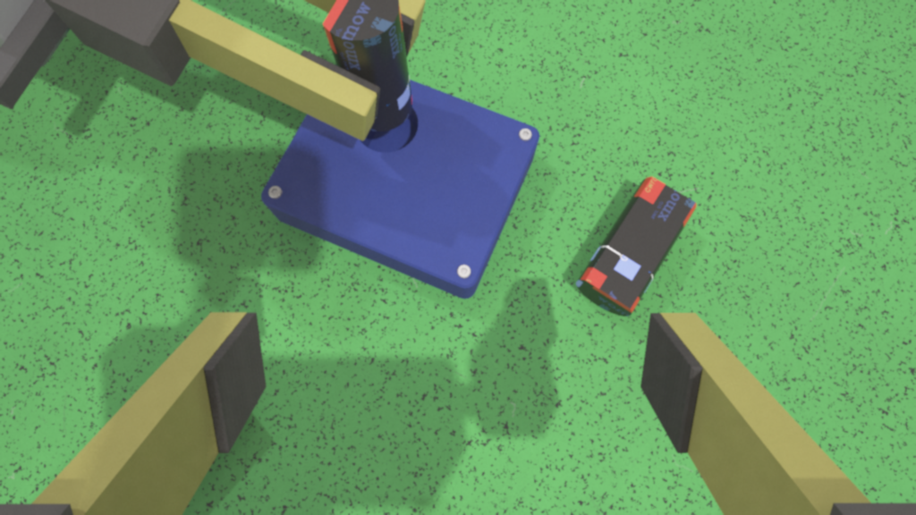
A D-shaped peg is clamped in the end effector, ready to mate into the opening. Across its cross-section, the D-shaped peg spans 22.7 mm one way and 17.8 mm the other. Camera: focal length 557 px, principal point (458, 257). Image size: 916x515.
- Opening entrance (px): (386, 124)
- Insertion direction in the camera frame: [0.00, 0.29, 0.96]
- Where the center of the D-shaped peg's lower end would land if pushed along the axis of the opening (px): (386, 124)
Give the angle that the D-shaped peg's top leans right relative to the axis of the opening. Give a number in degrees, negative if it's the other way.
0
